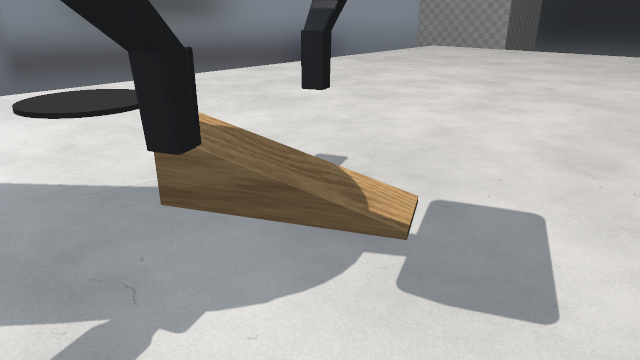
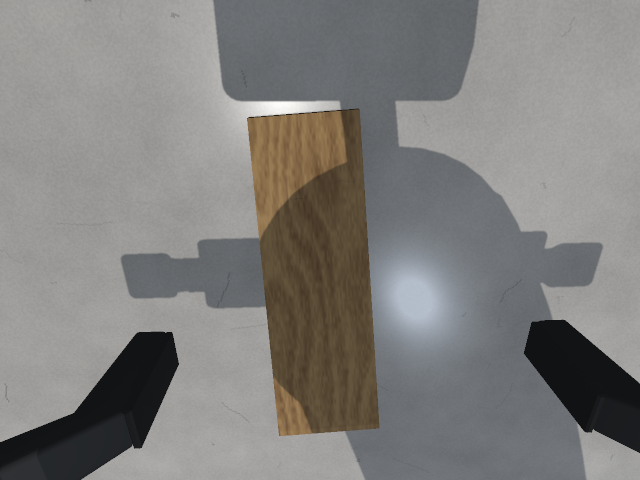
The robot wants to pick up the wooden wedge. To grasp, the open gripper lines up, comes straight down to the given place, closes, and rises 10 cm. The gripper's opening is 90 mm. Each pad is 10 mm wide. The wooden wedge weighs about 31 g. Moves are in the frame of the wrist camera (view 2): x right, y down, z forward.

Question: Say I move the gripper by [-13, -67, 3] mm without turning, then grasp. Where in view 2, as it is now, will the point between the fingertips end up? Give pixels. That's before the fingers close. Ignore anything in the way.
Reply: [302, 84]

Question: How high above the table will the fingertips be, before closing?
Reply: 9 mm

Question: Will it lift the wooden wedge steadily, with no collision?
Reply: No.

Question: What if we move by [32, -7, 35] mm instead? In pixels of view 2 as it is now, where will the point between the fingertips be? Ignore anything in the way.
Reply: [437, 294]

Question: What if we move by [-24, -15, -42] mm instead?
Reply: [215, 318]

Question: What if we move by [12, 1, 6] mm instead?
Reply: [395, 340]
